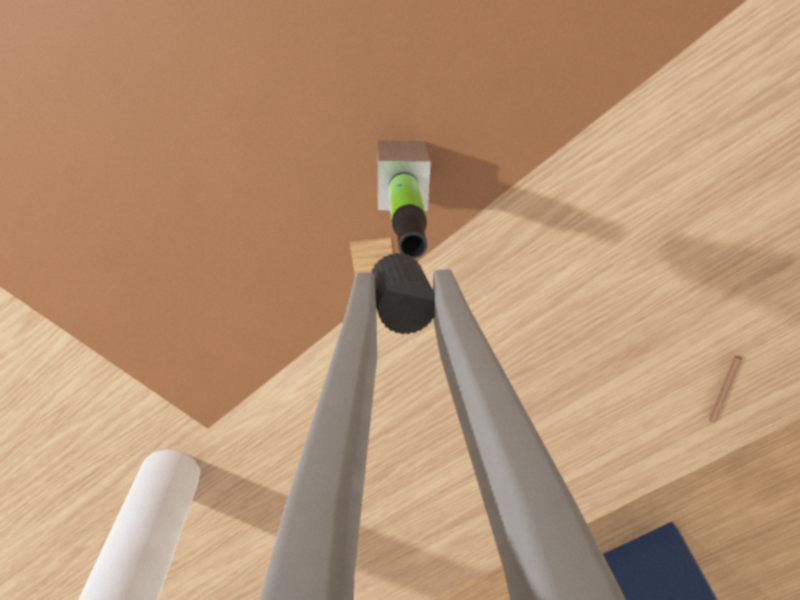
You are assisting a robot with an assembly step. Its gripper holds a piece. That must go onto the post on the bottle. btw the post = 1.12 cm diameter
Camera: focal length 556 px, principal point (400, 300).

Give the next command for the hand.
Swing the piece's rear end 7° left and 2° to the far side, pivoting on its leading end. Move the piece 7.0 mm right and 5.1 mm to the far side. Then guide it straight on.

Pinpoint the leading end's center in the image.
(396, 278)

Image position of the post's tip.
(412, 245)

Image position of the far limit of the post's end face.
(414, 258)

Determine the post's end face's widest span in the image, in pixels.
29 px

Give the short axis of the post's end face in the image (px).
26 px

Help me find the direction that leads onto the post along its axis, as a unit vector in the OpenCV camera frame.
[-0.04, -0.50, 0.86]

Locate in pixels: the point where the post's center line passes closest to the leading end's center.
(419, 289)

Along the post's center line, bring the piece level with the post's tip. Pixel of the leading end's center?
(393, 235)

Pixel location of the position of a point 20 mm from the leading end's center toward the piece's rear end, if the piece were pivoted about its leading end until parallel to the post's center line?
(399, 310)
